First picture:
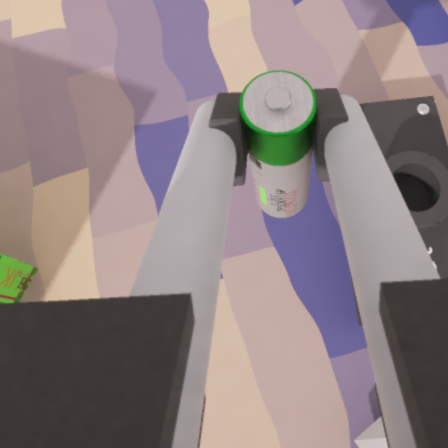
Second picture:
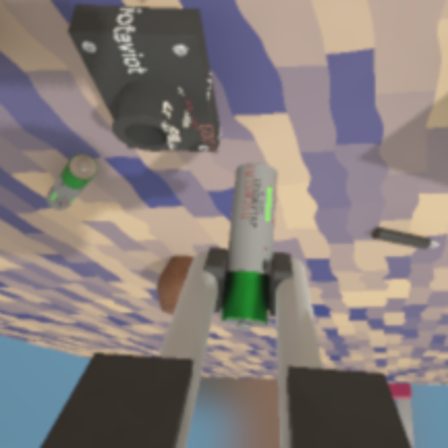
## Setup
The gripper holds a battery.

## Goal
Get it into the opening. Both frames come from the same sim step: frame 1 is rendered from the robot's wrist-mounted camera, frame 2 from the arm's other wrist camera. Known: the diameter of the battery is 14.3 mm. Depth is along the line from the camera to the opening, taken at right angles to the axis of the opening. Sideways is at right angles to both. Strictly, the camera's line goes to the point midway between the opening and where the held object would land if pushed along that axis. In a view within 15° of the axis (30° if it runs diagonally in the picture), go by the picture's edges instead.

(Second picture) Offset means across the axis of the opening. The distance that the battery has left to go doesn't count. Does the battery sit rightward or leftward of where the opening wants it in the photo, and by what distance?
Rightward, 39.5 mm
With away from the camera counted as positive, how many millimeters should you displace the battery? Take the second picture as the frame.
8.7 mm
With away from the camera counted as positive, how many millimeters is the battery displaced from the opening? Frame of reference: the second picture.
-8.7 mm
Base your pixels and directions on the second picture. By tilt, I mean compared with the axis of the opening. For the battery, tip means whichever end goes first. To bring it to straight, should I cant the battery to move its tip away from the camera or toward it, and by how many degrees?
Tip away from the camera, 2°
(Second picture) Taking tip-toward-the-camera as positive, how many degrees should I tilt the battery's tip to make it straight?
-2 degrees
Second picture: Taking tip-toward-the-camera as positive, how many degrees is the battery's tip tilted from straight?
2 degrees
